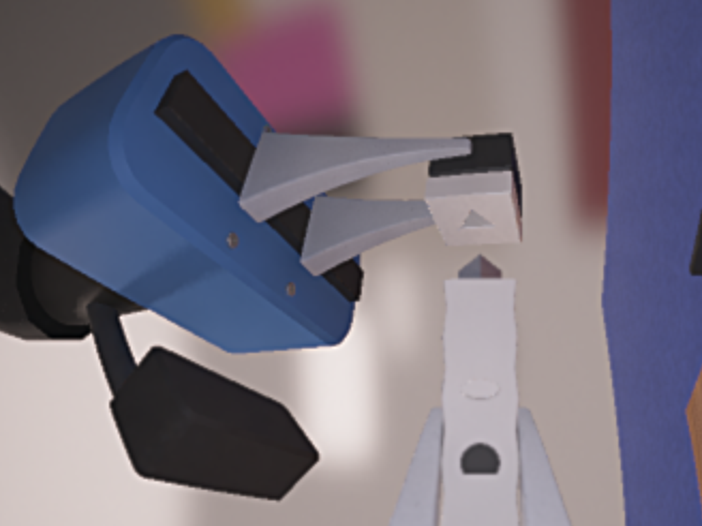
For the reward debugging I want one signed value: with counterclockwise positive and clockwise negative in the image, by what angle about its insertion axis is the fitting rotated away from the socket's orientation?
-10°
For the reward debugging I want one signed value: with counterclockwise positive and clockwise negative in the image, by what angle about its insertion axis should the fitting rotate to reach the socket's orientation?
10°
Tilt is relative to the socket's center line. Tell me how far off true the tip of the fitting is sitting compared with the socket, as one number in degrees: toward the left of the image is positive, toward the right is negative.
3°
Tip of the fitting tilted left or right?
Left
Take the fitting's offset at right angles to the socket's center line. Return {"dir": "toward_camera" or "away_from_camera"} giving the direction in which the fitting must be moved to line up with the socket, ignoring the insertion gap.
{"dir": "away_from_camera"}
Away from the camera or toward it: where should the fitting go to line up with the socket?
Away from it
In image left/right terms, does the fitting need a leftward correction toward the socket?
Yes
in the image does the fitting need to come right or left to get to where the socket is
left
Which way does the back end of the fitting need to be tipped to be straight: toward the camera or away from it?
The back end needs to be tipped toward the camera.
